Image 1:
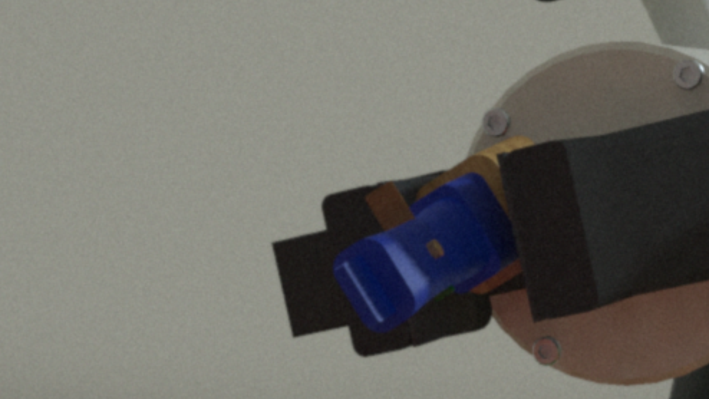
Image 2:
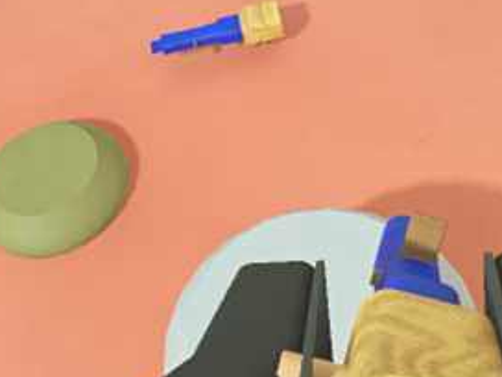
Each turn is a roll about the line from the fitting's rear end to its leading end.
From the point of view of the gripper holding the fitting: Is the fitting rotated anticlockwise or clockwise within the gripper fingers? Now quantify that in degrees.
clockwise, 18°

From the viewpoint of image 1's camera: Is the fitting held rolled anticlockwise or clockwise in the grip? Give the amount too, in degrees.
anticlockwise, 18°

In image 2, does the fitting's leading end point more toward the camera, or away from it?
away

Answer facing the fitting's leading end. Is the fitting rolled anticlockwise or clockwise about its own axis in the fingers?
anticlockwise

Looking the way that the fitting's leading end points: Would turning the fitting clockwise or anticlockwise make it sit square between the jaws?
anticlockwise
